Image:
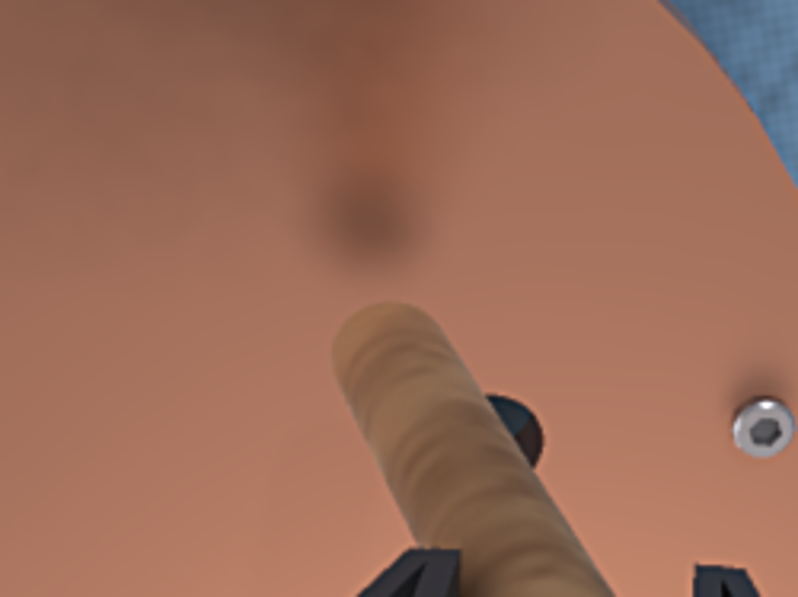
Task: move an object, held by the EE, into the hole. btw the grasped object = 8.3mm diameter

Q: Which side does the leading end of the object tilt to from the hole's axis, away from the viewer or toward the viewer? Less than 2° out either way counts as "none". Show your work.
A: Leading end at (389, 356)
30 mm back along its center line: (483, 521)
If it were straight, that would be at (423, 572)
The difference has a component of 35.8 px toward the viewer
At about 14.14 px/mm, that's 35.8 / 14.14 = 2.5 mm
Its back end leans asin(2.5 / 30) = 5° that way, so its leading end points away from the viewer
Final answer: Away
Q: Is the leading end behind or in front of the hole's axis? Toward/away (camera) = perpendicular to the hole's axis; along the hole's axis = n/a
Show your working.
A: Leading end at (389, 356), hole at (488, 444)
Gap along the axis ≈ 12.1 mm
Pushed straight in, it lands at (378, 287)
Its miss has a component of 172.7 px toward the viewer
Scale that way ≈ 11.46 px/mm
Offset = 172.7 / 11.46 = 15.1 mm
Final answer: In front
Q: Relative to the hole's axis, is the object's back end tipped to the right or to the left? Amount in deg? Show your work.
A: Leading end at (389, 356)
30 mm back along its center line: (483, 521)
If it were straight, that would be at (423, 572)
The difference has a component of 69.3 px to the right
At about 16.91 px/mm, that's 69.3 / 16.91 = 4.1 mm
Its back end leans asin(4.1 / 30) = 8° that way, so its leading end points to the left
Final answer: 8° right
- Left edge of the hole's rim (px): (432, 454)
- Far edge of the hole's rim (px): (496, 491)
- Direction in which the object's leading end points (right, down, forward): [-0.40, -0.38, 0.83]
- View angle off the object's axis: 22°
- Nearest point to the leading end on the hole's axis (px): (505, 518)
